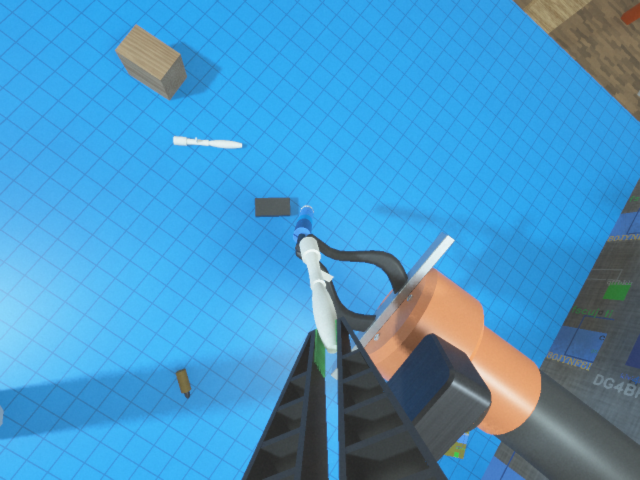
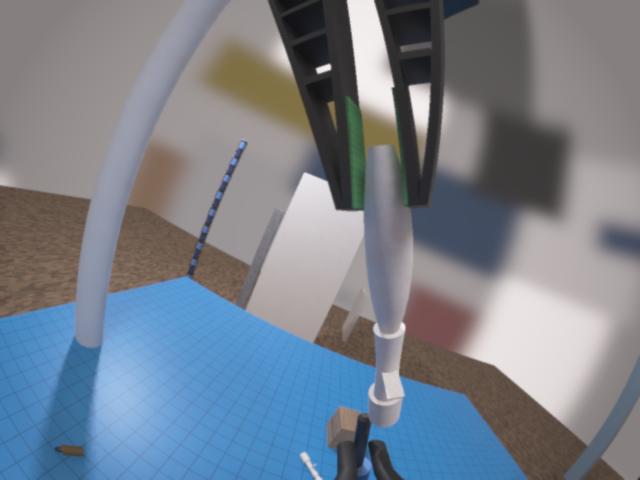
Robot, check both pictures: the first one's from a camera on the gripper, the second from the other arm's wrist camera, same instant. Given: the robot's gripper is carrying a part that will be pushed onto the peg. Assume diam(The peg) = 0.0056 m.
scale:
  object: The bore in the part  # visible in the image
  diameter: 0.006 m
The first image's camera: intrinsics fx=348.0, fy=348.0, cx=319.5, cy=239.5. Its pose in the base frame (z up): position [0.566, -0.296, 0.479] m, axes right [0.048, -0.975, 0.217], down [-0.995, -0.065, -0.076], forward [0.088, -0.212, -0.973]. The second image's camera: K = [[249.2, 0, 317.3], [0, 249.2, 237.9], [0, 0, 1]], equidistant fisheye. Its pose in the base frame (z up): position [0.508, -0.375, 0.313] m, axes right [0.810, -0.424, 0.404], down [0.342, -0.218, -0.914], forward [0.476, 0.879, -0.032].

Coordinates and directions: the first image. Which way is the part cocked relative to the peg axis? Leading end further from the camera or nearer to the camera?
nearer

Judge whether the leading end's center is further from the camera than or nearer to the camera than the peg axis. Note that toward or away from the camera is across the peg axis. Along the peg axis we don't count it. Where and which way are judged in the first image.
nearer

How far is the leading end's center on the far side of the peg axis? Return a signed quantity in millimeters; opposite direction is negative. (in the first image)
-5
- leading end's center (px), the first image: (308, 244)
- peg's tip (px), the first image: (299, 248)
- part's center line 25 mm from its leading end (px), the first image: (313, 266)
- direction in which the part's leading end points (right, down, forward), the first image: [-0.15, -0.50, 0.85]
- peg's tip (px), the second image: (365, 414)
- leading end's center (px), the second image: (383, 415)
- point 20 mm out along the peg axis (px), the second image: (371, 372)
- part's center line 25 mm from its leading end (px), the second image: (387, 373)
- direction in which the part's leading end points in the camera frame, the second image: [0.13, 0.95, 0.30]
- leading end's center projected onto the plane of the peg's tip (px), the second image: (383, 418)
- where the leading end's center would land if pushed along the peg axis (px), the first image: (308, 243)

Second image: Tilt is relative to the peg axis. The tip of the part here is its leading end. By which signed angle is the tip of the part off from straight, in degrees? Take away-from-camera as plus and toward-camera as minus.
+18°

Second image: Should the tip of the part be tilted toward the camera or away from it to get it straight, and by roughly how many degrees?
Toward the camera, 18°
